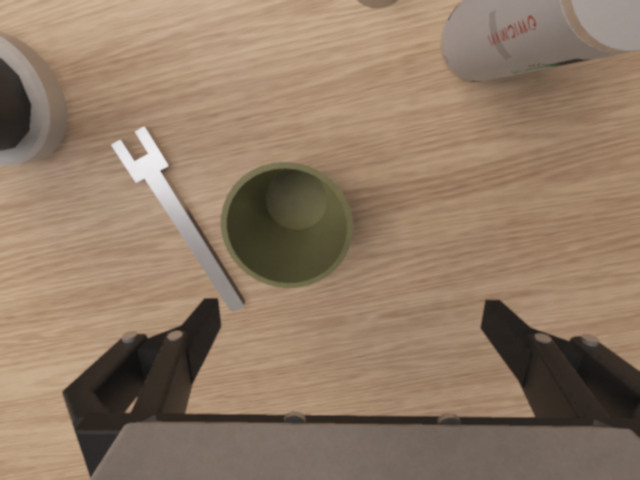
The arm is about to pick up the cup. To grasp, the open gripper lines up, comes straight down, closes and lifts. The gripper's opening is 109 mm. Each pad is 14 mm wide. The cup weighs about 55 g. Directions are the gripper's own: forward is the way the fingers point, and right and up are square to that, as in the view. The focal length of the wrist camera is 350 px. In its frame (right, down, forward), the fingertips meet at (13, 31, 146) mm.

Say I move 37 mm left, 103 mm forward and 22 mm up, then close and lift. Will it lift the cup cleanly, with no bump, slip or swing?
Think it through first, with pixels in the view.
Open fingertips: (206, 202) and (367, 202)
Their height above the table: 40 mm
Way in: clear.
The fingers overlap it by 35 mm from their tips.
Width at the pads: 77 mm
Once gripped, the pads press on it head-on.
Weight: about 55 g
Center of mass: (292, 211), 7 mm horizontally from the middle of where it's gripped
The pads can hold that.
Answer: Yes.

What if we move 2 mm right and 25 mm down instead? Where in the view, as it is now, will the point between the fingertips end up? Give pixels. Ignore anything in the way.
(353, 362)

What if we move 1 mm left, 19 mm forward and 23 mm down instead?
(344, 334)

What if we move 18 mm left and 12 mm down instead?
(308, 337)

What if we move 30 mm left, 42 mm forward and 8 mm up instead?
(288, 256)
